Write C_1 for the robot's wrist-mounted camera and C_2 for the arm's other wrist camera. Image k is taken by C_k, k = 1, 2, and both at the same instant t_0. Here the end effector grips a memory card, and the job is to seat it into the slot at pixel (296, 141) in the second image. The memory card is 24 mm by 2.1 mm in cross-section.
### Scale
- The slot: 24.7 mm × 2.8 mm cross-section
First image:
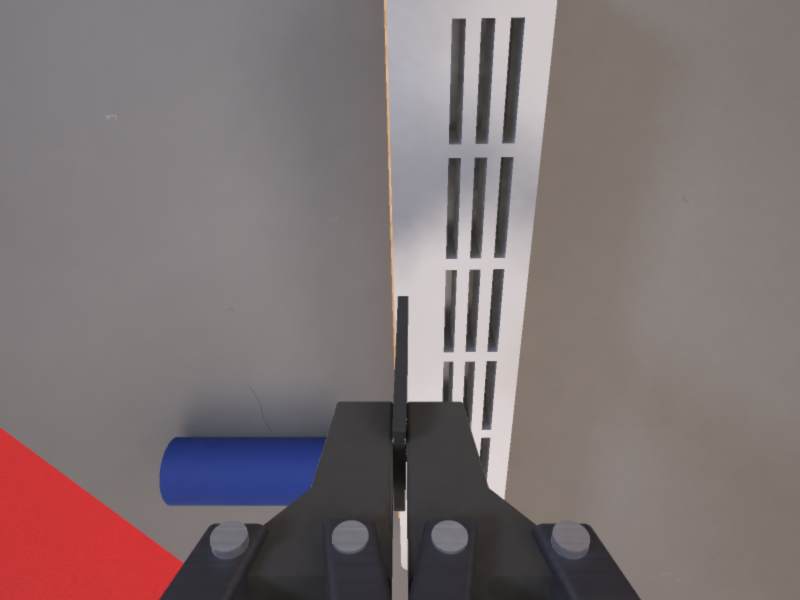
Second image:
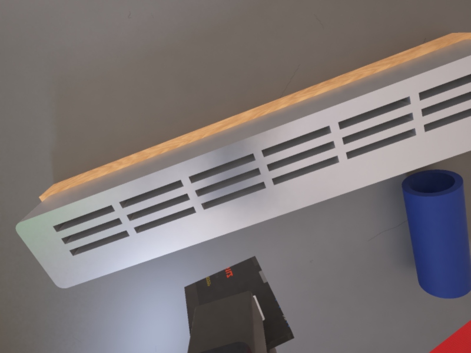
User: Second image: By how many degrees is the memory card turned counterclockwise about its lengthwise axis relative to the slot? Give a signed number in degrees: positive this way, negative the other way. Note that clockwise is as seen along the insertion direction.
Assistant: -1
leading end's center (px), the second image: (220, 273)
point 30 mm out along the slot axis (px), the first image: (506, 479)
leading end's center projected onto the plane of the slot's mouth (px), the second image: (221, 230)
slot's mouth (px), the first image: (488, 396)
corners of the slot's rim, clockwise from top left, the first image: (486, 361), (496, 360), (491, 429), (481, 430)
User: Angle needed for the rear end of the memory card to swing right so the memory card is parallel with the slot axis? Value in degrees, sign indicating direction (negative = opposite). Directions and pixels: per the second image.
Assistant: -11
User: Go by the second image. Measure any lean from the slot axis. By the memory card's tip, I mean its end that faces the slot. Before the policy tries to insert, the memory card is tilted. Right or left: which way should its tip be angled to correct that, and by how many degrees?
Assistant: Right, 11 degrees
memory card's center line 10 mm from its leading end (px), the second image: (227, 294)
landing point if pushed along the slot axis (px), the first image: (402, 281)
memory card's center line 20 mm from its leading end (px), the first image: (400, 416)
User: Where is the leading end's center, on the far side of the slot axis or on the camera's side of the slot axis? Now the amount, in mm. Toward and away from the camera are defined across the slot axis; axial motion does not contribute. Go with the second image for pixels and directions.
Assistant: 28.5 mm to the far side
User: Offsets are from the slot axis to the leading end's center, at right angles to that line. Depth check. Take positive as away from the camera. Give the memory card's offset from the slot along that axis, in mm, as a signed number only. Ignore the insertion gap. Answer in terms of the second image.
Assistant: +28.5
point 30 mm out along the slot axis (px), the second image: (318, 173)
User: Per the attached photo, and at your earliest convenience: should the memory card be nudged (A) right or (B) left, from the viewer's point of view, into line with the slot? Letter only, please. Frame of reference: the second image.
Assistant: A
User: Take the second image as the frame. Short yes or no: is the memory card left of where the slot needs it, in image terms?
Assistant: Yes
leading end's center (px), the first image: (403, 339)
